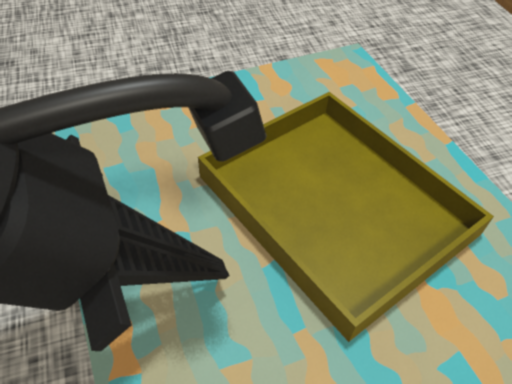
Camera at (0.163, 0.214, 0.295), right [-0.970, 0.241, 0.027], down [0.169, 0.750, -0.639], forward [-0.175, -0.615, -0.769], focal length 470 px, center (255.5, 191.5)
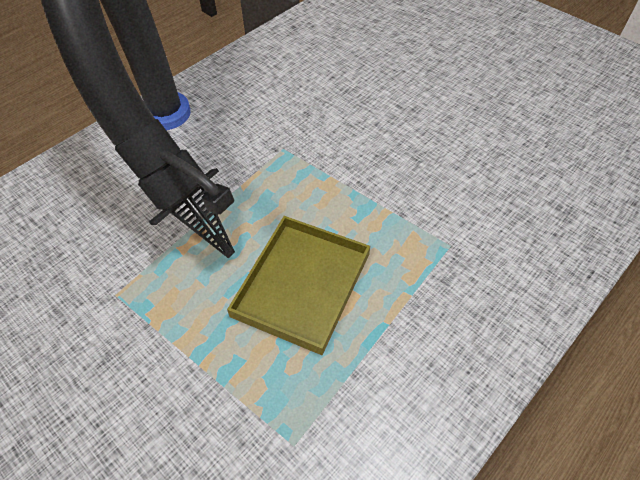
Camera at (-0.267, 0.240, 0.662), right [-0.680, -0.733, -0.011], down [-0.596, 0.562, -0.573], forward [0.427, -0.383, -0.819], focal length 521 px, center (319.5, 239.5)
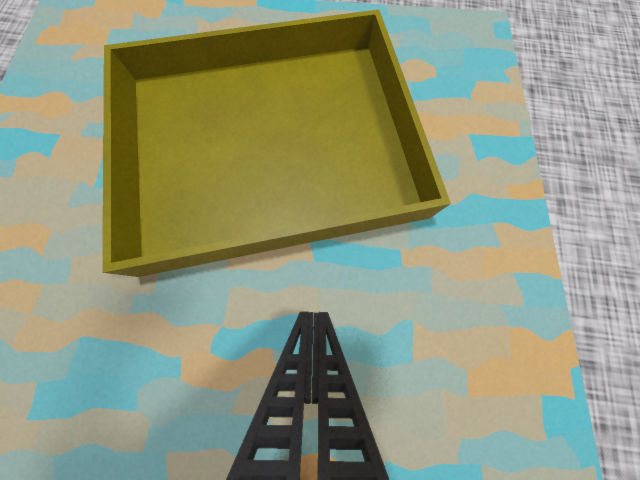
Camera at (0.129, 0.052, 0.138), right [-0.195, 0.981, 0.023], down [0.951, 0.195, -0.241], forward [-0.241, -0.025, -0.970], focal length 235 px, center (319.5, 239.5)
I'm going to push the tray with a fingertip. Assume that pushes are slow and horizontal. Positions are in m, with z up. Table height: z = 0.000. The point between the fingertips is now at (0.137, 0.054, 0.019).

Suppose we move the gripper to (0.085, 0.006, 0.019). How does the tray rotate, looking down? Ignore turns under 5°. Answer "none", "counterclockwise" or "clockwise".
clockwise
